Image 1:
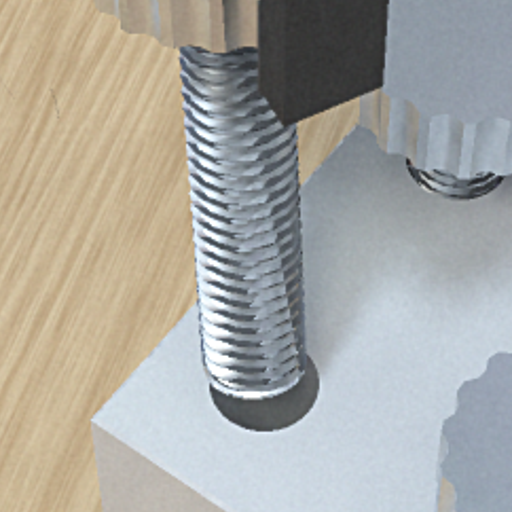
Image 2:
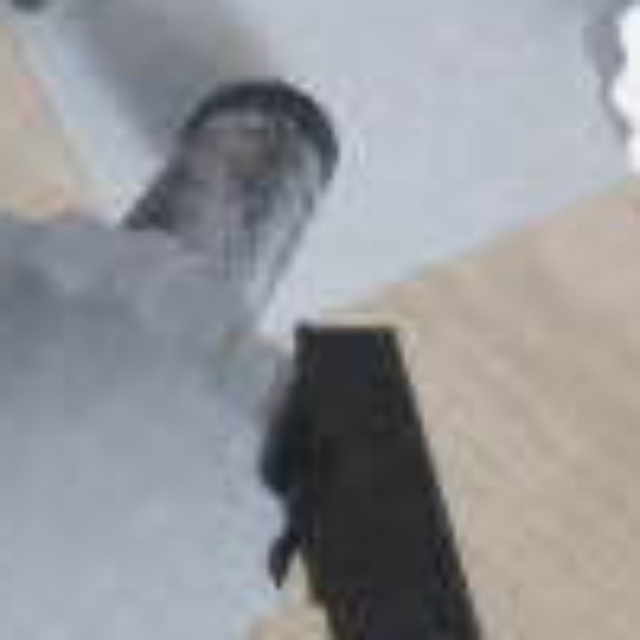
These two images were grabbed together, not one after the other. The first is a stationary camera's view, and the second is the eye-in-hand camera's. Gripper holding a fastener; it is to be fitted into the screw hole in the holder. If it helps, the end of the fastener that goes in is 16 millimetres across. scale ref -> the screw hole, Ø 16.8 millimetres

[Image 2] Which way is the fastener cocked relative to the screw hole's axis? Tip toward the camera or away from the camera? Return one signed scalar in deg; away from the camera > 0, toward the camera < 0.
9
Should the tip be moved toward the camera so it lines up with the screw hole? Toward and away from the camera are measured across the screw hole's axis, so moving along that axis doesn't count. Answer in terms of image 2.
Yes
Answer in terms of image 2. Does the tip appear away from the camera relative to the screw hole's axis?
Yes
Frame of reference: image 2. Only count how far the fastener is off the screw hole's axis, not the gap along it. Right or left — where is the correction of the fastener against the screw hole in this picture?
Right
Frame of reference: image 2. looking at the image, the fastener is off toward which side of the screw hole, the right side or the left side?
the left side
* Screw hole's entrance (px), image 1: x=264, y=383
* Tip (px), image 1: x=254, y=366
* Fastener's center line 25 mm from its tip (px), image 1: x=247, y=237
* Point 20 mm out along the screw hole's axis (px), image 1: x=263, y=313
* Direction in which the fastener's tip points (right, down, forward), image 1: [0.04, 0.78, 0.62]
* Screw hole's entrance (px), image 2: x=258, y=154
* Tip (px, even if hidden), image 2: x=251, y=180
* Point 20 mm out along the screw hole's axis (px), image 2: x=275, y=235
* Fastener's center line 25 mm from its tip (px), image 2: x=198, y=258
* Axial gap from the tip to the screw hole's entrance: 4 mm
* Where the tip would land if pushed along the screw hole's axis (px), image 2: x=247, y=164
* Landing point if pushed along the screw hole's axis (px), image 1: x=254, y=380
